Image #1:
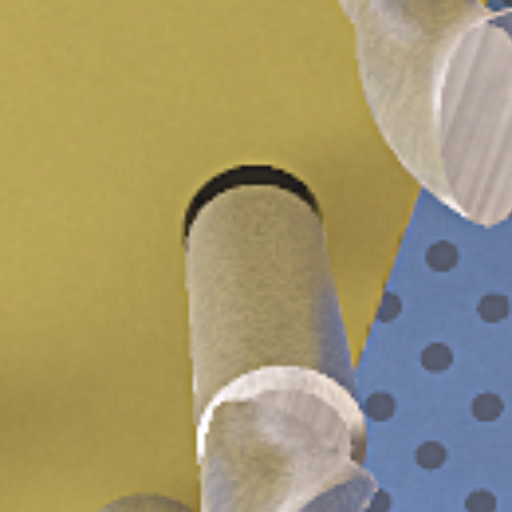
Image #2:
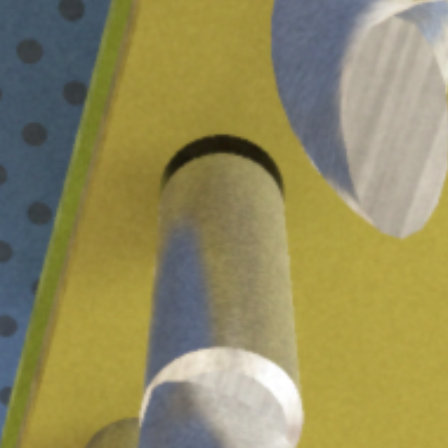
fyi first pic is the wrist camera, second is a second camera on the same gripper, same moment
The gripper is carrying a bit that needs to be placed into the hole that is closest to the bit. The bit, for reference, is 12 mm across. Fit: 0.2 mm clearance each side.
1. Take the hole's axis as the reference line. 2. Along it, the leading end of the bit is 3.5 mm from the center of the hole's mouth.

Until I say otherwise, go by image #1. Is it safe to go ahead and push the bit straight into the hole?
Yes. It's lined up and straight, so guide it straight in.
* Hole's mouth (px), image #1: (253, 232)
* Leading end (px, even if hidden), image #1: (255, 245)
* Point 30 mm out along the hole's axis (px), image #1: (271, 366)
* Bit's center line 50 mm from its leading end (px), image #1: (290, 501)
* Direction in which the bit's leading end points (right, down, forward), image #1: [0.00, -0.37, 0.93]
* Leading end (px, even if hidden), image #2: (221, 207)
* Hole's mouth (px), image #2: (221, 193)
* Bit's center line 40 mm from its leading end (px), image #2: (221, 414)
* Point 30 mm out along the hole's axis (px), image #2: (221, 330)
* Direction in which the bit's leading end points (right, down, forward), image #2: [0.00, -0.43, 0.90]
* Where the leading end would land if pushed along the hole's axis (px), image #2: (221, 193)
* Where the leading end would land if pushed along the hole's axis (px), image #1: (253, 232)
